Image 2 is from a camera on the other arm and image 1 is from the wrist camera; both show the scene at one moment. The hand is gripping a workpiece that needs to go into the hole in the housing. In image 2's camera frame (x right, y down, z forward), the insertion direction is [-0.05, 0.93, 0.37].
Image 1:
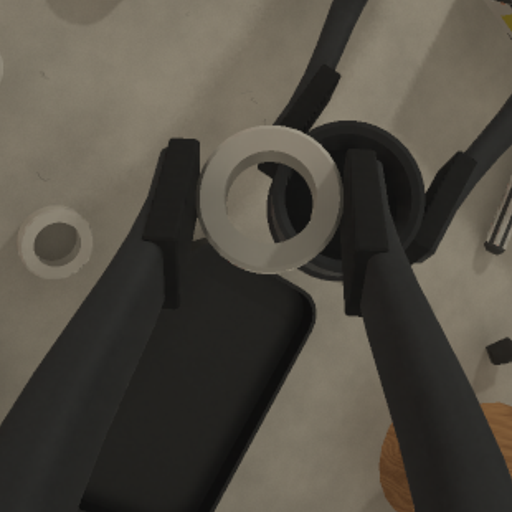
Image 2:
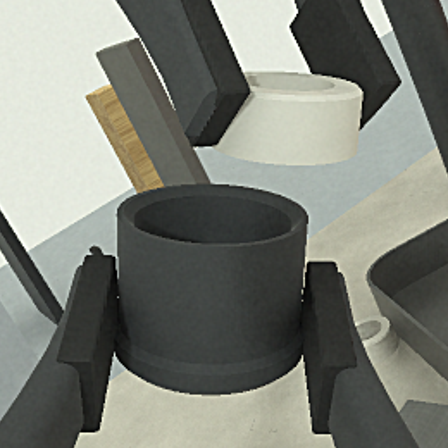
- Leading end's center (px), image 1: (269, 204)
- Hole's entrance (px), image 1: (349, 195)
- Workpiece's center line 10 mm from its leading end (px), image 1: (270, 199)
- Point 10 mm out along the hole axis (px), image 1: (354, 189)
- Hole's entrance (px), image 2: (213, 211)
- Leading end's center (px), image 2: (283, 145)
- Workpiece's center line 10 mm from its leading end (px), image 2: (286, 103)
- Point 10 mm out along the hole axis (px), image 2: (214, 168)
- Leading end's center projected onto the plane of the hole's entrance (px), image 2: (280, 193)
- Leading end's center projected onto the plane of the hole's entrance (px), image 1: (269, 209)

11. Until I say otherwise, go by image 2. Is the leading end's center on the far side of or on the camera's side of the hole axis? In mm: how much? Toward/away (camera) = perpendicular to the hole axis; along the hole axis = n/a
Far side, 16.1 mm

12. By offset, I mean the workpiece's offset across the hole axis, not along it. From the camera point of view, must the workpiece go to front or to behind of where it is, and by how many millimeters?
To front, 16.1 mm

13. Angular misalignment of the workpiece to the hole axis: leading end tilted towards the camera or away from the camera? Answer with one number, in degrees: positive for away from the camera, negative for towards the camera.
0

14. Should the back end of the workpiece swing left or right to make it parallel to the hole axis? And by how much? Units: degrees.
0 degrees

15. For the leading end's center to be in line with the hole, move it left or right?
Left

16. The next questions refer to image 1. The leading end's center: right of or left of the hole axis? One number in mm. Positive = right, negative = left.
-22.0

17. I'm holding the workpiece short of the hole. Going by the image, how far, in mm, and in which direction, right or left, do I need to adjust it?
22.0 mm, right
